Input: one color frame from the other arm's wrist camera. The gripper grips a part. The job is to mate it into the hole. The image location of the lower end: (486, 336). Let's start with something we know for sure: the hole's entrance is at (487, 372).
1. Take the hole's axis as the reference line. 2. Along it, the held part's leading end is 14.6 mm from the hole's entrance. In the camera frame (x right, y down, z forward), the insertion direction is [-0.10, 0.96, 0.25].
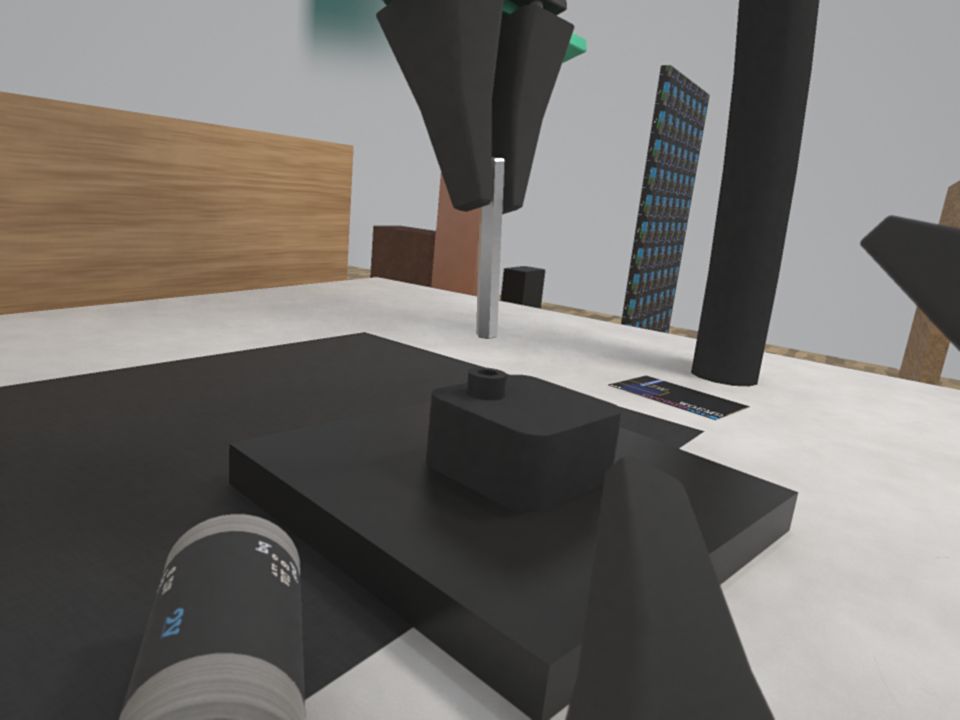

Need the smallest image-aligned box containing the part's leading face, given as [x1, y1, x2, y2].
[477, 333, 495, 339]

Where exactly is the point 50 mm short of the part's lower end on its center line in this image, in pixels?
(490, 216)

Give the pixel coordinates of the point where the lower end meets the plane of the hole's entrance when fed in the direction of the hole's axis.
(483, 369)

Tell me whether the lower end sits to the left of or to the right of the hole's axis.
left

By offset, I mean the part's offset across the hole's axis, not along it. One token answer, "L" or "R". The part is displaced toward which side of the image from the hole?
L

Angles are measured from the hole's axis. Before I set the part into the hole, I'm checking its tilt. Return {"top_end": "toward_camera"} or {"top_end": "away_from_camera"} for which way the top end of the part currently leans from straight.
{"top_end": "toward_camera"}

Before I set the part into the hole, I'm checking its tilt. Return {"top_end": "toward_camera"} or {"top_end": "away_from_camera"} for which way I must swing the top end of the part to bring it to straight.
{"top_end": "away_from_camera"}

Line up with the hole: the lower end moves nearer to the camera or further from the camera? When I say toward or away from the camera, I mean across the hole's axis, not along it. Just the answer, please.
nearer

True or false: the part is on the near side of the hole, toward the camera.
False

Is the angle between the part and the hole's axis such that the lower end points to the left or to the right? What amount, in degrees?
right, 4°

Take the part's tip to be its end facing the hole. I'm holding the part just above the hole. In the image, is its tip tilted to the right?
Yes
